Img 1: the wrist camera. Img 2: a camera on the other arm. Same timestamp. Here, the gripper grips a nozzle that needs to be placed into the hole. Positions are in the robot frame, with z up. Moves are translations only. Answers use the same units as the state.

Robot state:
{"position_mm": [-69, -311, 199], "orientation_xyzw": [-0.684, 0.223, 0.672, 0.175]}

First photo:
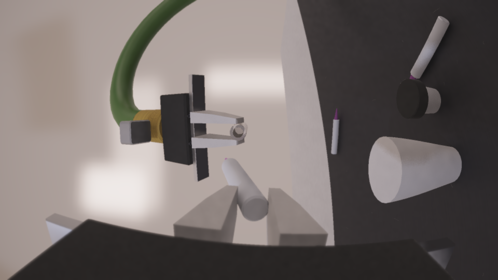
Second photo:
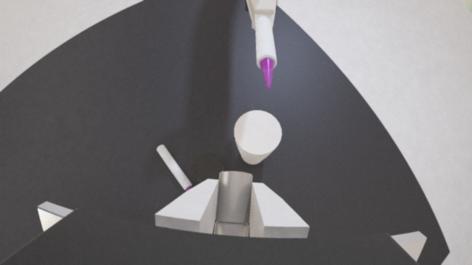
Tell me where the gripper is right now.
[-69, -311, 199]

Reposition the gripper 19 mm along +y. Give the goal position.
[-69, -292, 199]
